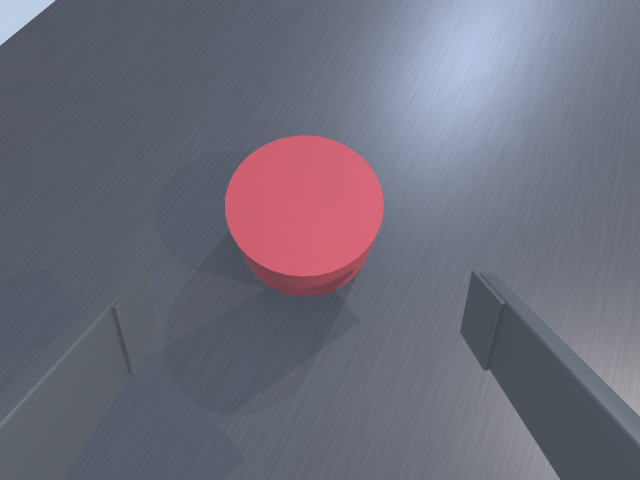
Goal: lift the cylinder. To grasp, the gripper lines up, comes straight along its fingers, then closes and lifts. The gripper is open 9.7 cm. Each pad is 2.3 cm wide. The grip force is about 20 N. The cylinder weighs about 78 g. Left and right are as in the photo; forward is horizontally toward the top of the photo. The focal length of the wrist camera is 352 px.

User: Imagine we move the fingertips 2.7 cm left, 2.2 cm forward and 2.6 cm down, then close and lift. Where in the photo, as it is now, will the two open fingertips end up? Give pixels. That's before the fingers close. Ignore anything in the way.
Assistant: (121, 263) and (364, 262)

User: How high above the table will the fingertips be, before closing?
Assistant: 1.3 cm

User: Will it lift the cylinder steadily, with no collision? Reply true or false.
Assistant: false

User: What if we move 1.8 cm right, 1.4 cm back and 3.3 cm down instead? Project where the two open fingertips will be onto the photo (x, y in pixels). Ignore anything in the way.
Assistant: (230, 360) and (482, 357)
